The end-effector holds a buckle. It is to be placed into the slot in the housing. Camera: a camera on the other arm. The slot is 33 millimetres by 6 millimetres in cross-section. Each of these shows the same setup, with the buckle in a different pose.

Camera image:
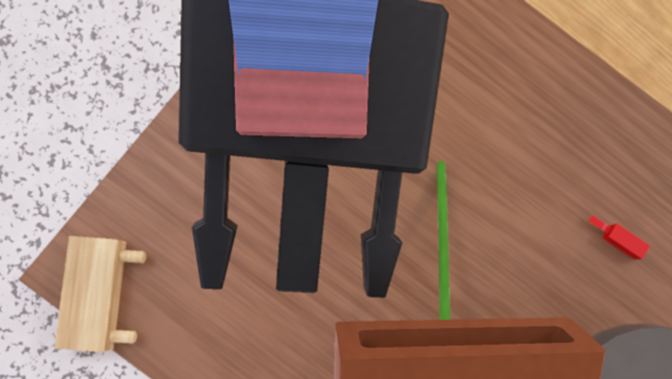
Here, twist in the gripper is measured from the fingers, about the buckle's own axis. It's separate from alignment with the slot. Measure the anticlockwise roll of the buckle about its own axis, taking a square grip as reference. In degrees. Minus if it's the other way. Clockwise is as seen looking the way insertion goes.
-1.1
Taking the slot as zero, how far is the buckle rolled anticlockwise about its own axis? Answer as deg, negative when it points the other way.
+1.6
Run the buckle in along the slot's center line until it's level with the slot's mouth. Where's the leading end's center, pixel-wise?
(296, 313)
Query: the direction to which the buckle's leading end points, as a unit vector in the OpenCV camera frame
[-0.12, 0.95, 0.28]
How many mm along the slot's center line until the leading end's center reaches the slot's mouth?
4 mm

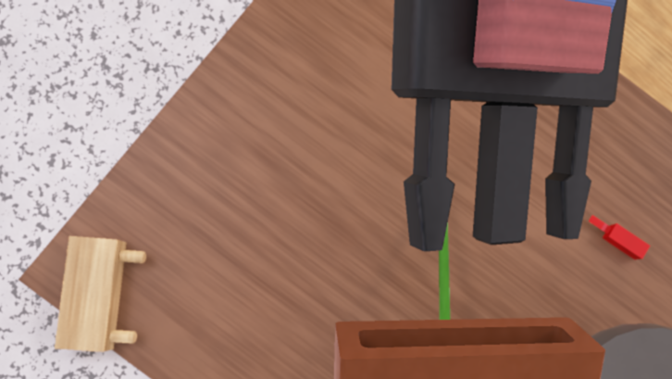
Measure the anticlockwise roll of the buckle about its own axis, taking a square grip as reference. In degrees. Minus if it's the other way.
0.0
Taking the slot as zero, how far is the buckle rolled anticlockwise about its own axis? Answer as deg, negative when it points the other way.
+17.2
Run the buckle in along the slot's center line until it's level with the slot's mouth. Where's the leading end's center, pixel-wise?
(489, 326)
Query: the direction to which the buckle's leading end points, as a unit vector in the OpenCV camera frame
[-0.03, 0.97, 0.23]
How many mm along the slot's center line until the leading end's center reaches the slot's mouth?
14 mm
